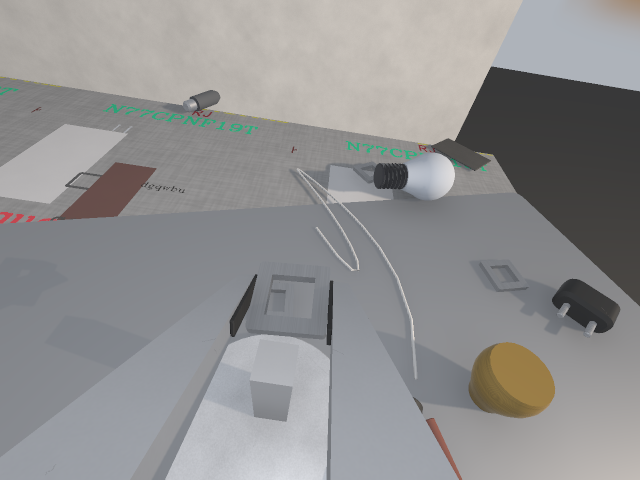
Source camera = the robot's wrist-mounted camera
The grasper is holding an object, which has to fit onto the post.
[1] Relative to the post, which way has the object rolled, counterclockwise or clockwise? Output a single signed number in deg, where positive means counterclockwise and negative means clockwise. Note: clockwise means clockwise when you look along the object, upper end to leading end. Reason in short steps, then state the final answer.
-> Across its leading end, its midline runs from (254, 297) to (328, 303)
Matched to the post, that would run from (255, 296) to (328, 304)
So it's rolled about 2° counterclockwise
So: 2
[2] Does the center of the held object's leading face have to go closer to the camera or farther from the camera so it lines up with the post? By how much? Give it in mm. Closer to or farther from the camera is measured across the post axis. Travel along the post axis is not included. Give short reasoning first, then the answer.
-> Leading end at (291, 300), post at (275, 361)
Gap along the axis ≈ 21.9 mm
Pushed straight on, it lands at (288, 326)
Its miss has a component of 35.8 px farther from the camera
Scale that way ≈ 2.22 px/mm
Offset = 35.8 / 2.22 = 16.1 mm
So: 16.1 mm closer
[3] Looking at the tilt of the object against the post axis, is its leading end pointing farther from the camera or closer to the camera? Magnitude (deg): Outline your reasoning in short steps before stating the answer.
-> If it were straight, the object would be seen about 32° from end-on
It's seen about 27° from end-on
Its upper end leans 32 - 27 = 5° closer to the camera, so its leading end points farther from the camera
So: 5° farther
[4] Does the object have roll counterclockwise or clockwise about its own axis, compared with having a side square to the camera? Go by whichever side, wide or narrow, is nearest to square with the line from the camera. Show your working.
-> Across its leading end, its midline runs from (254, 297) to (328, 303)
Square to the camera, that would run from (253, 304) to (327, 296)
So it's rolled about 13° clockwise
So: clockwise
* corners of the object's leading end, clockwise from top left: (262, 266), (330, 272), (325, 340), (246, 333)
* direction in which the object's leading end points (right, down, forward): [-0.03, 0.62, 0.78]
